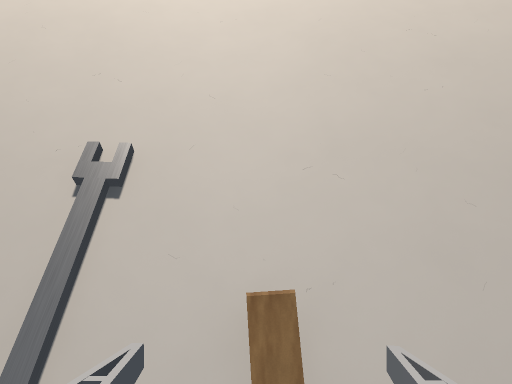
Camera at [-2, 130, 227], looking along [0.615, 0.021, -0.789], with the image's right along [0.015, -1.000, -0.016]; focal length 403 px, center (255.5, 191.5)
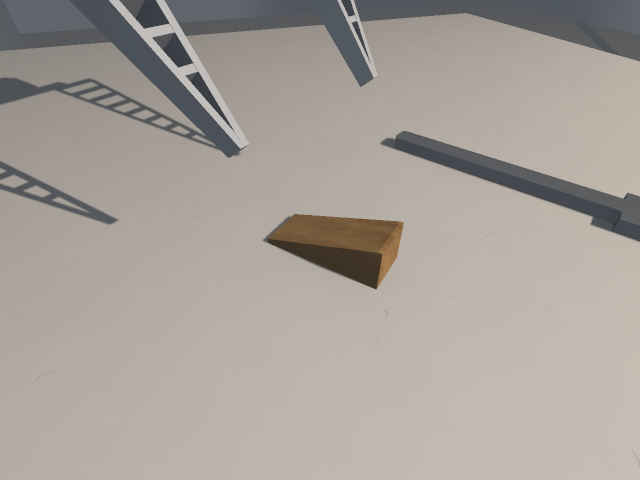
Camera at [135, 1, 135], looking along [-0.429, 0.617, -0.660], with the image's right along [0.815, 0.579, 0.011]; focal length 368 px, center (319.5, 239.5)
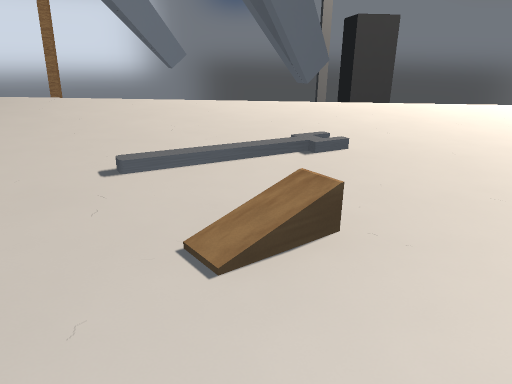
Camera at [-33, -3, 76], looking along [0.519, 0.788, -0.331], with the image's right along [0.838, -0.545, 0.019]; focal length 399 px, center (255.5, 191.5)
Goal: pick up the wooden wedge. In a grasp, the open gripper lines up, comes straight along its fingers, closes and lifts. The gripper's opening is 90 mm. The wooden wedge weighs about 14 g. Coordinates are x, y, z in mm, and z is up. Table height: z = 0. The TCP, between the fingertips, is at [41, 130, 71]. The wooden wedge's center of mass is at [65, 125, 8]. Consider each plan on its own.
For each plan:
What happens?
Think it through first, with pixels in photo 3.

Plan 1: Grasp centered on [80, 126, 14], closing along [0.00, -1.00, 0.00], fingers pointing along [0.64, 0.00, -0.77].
Open fingertips: [253, 172] and [387, 234]
Their height above the table: 14 mm
Way in: clear.
The fingers overlap it by 9 mm from their tips.
Width at the pads: 26 mm
Once gripped, the pads press on it head-on.
Weight: about 14 g
Center of mass: [281, 217]
The pads can hold that.
Answer: It's held firmly, and lifts cleanly.

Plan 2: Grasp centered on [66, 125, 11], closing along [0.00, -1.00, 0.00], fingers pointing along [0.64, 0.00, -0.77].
Open fingertips: [232, 183] and [362, 254]
Their height above the table: 11 mm
Way in: clear.
The fingers overlap it by 8 mm from their tips.
Width at the pads: 26 mm
Once gripped, the pads press on it head-on.
Weight: about 14 g
Center of mass: [281, 217]
The pads can hold that.
Answer: It's held firmly, and lifts cleanly.

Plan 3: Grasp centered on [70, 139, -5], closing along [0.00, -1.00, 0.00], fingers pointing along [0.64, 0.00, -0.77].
Open fingertips: [227, 202] and [337, 272]
Their height above the table: -5 mm
Way in: a finger hits the table at [319, 267].
Answer: A finger hits the table on the way in.

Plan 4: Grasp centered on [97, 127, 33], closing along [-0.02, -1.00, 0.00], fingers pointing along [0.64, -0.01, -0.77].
Open fingertips: [280, 135] and [421, 177]
Their height above the table: 33 mm
Way in: clear.
Between the pads: nothing. They close 10 mm to the side of it.
Answer: The fingers miss it, and close on air.

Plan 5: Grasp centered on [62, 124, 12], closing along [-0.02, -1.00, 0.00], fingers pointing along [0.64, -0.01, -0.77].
Open fingertips: [229, 183] and [356, 255]
Their height above the table: 12 mm
Way in: clear.
The fingers overlap it by 6 mm from their tips.
Width at the pads: 26 mm
Once gripped, the pads press on it about 5° from head-on.
Weight: about 14 g
Center of mass: [281, 217]
The pads can hold that.
Answer: It's held firmly, and lifts cleanly.

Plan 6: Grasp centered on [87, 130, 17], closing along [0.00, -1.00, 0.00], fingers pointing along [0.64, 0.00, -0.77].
Open fingertips: [260, 164] and [391, 219]
Their height above the table: 17 mm
Way in: clear.
The fingers overlap it by 9 mm from their tips.
Width at the pads: 27 mm
Once gripped, the pads press on it head-on.
Weight: about 14 g
Center of mass: [281, 217]
The pads can hold that.
Answer: It's held firmly, and lifts cleanly.

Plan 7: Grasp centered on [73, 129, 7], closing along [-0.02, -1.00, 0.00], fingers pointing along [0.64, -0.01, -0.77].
Open fingertips: [240, 186] and [364, 254]
Their height above the table: 7 mm
Way in: clear.
The fingers overlap it by 15 mm from their tips.
Width at the pads: 26 mm
Once gripped, the pads press on it head-on.
Weight: about 14 g
Center of mass: [281, 217]
The pads can hold that.
Answer: It's held firmly, and lifts cleanly.

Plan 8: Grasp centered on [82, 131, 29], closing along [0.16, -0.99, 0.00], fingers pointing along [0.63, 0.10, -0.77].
Open fingertips: [243, 144] and [398, 186]
Their height above the table: 29 mm
Way in: clear.
Between the pads: nothing. They close 5 mm short of it.
Answer: The fingers miss it, and close on air.
